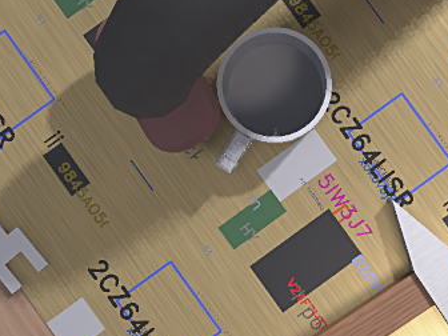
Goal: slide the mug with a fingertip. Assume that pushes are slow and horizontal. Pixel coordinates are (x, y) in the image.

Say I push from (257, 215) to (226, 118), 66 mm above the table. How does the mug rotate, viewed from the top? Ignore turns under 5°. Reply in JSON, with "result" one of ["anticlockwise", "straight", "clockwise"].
{"result": "clockwise"}
